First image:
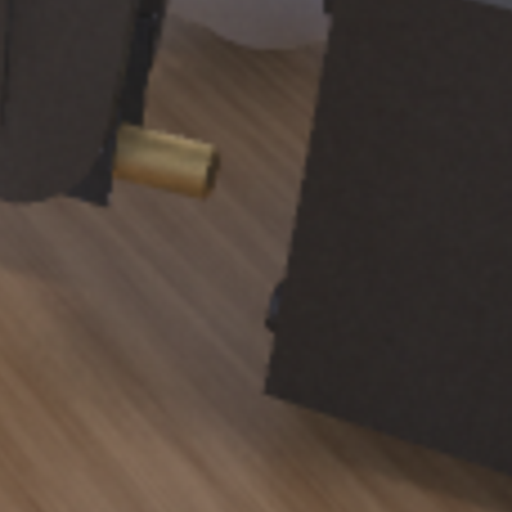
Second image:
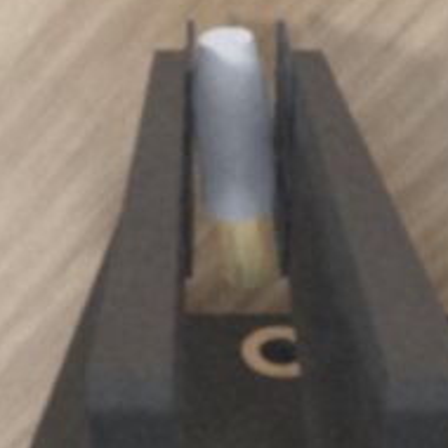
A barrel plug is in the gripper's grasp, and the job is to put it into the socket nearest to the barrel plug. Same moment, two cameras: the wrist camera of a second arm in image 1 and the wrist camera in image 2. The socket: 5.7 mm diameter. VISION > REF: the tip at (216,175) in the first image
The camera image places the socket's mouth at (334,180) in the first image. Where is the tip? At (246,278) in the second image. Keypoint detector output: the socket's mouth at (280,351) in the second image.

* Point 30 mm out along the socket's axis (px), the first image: (50,96)
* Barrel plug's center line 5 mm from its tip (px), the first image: (167,162)
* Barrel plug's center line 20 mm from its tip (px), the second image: (233,132)
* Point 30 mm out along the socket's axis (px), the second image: (289,139)
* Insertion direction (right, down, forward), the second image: [0.00, 0.90, 0.44]
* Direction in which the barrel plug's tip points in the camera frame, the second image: [0.09, 0.89, 0.44]
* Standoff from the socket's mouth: 11 mm
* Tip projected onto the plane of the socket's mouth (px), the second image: (244,349)
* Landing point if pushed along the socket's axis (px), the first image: (323,207)
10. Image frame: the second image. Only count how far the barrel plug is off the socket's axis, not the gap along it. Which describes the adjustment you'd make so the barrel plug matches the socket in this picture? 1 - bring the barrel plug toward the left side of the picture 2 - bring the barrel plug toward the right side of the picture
2
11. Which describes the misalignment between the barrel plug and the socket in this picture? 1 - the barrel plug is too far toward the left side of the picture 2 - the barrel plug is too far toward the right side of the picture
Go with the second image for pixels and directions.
1
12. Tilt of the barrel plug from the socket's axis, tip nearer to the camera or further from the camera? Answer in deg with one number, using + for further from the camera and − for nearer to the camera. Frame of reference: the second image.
1
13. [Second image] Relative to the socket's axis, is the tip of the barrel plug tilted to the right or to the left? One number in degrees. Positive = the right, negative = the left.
5
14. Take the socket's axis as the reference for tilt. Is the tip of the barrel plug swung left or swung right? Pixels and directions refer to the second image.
It's swung right.
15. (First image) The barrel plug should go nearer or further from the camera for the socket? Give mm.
Further, 4 mm.
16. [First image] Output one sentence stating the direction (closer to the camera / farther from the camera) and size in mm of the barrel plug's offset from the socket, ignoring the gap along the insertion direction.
The barrel plug is 4 mm closer to the camera.
